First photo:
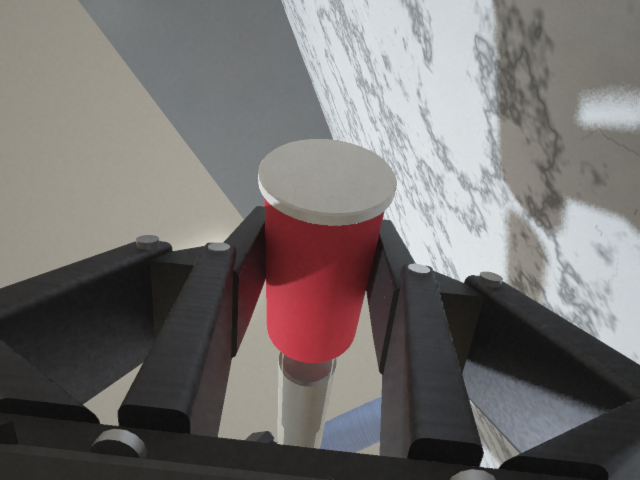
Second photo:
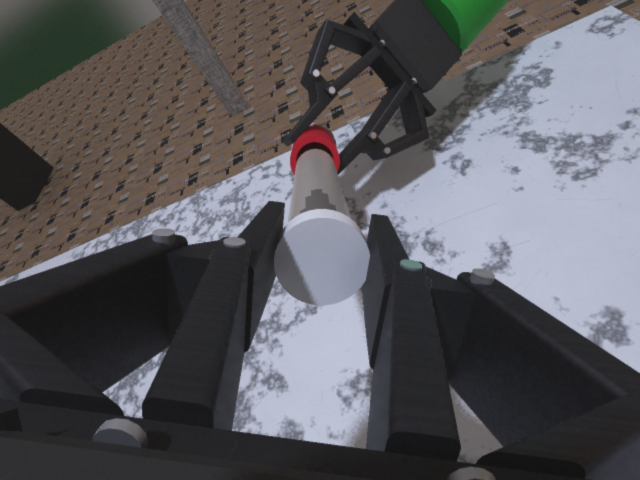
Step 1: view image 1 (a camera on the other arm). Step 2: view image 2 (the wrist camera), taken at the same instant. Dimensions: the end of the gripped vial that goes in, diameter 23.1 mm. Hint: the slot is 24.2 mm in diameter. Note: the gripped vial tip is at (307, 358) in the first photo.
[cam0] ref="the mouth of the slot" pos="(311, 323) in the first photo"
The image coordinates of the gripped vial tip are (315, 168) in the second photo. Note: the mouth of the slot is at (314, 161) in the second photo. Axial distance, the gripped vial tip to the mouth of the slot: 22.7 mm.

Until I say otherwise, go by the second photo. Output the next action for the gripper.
It's lined up and straight, so guide it straight in.

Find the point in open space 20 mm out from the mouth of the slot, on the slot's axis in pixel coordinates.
(315, 167)

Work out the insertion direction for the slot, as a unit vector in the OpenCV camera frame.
[-0.01, -0.39, 0.92]

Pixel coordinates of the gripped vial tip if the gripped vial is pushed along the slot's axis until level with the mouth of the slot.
(314, 161)

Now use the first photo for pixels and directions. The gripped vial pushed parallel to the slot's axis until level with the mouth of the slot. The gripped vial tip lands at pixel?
(311, 323)
